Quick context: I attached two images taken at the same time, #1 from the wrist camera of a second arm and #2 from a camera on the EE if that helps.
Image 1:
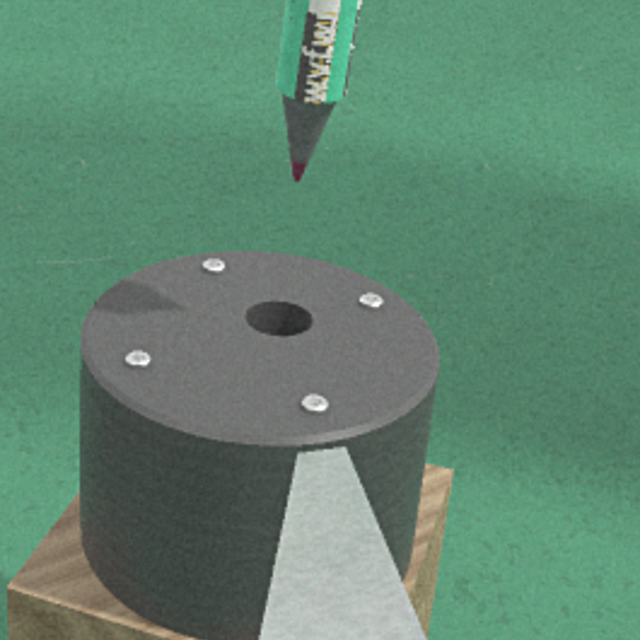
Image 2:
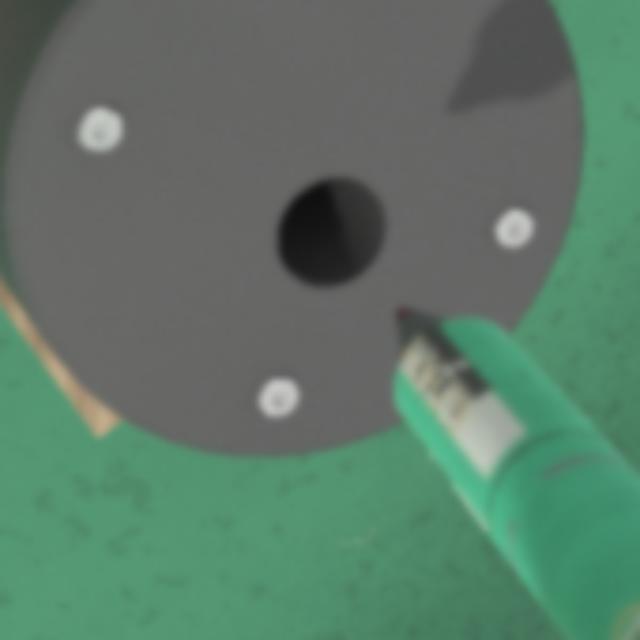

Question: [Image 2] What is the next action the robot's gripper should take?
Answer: Tilt the held marker's rear end 6 deg to the right, pivoting on its leading end. Move the held marker 0.0045 m to the right and 0.0032 m toward the bottom of the picture. Then guide it straight in.

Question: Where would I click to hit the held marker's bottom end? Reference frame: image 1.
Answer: (296, 180)

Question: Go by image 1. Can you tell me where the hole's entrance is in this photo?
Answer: (279, 318)

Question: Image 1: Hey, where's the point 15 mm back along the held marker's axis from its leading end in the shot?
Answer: (308, 99)

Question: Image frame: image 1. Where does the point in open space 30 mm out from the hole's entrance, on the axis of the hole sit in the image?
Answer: (291, 165)

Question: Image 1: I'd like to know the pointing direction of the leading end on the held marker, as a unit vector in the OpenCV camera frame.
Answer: [-0.09, 0.84, 0.53]

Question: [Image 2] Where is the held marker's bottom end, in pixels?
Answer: (401, 312)

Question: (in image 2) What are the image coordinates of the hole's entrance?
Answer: (332, 232)

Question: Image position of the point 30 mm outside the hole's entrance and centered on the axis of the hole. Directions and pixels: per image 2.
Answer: (448, 335)

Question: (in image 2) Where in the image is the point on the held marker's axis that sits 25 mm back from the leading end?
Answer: (487, 415)

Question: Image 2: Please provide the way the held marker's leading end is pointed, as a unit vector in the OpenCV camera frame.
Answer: [-0.38, -0.27, 0.89]

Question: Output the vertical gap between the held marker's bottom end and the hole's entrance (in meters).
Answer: 0.0299 m

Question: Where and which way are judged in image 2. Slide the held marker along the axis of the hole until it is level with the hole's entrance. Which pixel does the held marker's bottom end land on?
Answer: (289, 210)

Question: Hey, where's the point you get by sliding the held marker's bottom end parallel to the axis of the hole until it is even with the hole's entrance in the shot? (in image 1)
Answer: (284, 334)
